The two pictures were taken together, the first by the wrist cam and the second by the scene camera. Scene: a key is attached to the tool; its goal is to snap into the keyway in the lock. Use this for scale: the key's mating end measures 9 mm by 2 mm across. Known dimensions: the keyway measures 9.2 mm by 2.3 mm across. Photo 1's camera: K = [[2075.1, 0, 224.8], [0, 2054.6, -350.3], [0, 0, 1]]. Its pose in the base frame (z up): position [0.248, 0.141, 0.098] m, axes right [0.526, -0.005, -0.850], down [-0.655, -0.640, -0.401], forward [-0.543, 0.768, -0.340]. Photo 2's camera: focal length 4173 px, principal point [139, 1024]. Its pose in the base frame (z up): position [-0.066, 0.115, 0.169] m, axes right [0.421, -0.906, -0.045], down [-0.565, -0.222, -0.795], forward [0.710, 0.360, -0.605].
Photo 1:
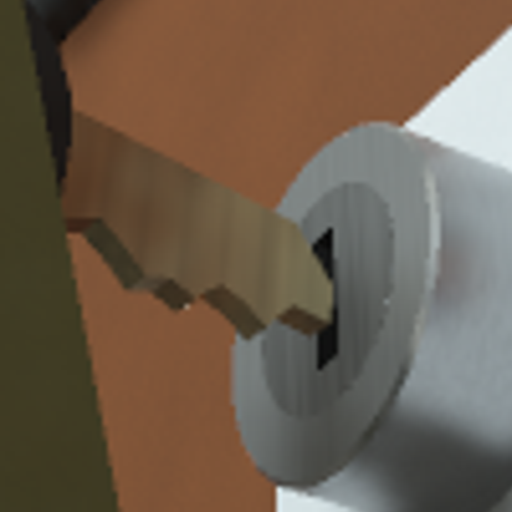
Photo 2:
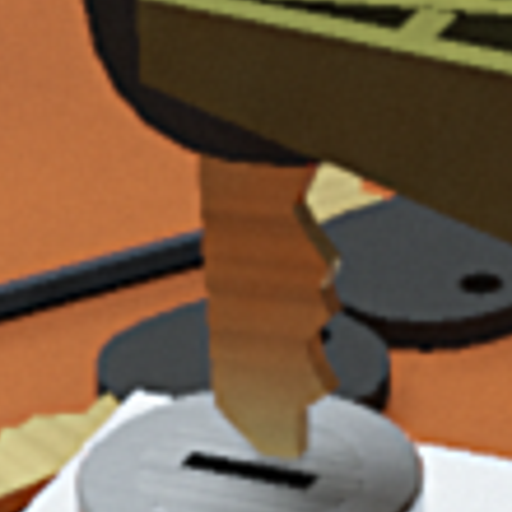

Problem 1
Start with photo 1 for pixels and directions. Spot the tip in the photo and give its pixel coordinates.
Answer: [321, 310]

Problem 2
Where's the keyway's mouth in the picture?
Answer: [326, 297]

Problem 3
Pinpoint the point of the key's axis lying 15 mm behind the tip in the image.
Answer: [123, 211]

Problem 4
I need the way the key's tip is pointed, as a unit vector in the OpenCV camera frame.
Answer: [0.80, 0.50, 0.33]

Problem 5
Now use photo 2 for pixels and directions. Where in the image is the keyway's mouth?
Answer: [249, 471]

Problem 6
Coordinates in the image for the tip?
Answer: [284, 451]

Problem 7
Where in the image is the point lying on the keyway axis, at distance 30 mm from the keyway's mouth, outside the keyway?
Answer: [235, 45]

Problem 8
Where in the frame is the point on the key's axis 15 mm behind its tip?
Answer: [272, 233]

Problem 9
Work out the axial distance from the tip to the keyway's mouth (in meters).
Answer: 0.0013 m

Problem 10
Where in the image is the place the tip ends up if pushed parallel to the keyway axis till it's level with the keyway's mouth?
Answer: [285, 468]

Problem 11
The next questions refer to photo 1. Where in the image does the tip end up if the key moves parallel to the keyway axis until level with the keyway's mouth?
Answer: [338, 316]

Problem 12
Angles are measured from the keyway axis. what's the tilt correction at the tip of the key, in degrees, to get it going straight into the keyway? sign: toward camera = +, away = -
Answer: +2°

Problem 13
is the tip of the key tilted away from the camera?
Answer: yes

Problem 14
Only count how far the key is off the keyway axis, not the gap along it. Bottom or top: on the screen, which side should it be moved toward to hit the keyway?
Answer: top

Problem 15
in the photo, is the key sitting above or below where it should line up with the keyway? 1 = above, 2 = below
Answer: 2

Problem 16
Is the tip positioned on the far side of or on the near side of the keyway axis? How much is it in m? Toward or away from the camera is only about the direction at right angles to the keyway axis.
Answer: Near side, 0.0022 m

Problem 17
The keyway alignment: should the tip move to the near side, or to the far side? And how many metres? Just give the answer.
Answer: Far side, 0.0022 m

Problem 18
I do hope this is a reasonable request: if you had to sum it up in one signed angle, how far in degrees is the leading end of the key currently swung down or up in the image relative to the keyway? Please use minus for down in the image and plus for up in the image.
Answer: -6°

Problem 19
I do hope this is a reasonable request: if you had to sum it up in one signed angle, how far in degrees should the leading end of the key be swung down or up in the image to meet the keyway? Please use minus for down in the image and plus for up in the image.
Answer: +6°

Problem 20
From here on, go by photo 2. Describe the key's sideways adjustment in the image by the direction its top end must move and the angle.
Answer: Right, 2°
